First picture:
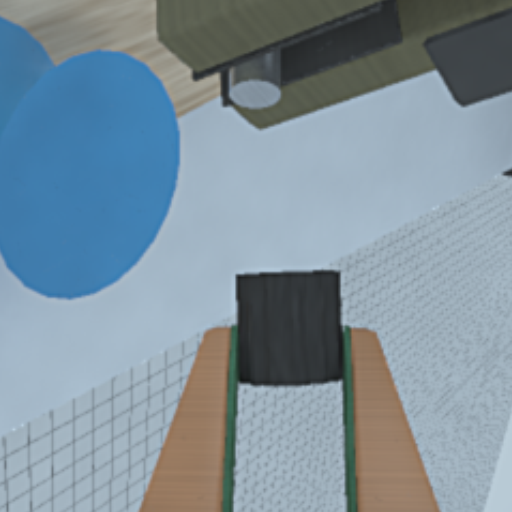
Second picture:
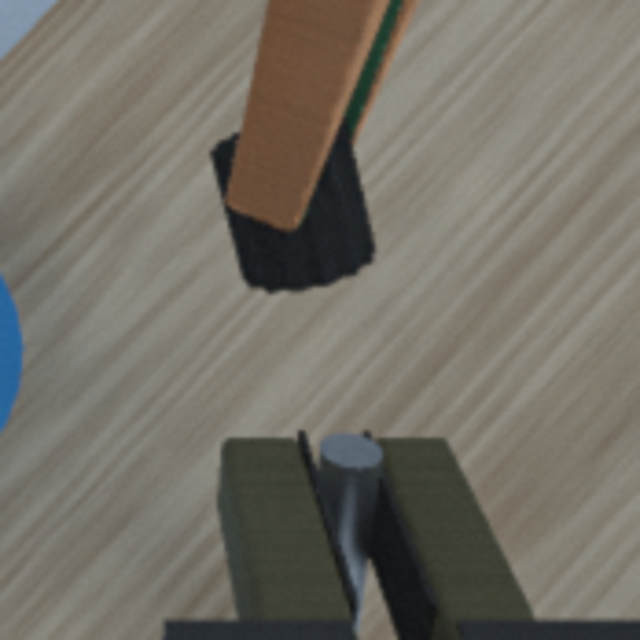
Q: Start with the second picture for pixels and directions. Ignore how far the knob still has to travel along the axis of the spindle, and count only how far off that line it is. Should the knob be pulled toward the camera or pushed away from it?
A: pushed

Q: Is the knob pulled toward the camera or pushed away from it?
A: pulled

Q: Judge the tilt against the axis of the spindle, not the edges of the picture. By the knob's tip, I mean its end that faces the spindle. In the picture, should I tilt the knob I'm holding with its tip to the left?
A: Yes

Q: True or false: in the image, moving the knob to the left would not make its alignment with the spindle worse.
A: False

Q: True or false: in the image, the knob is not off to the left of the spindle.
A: False
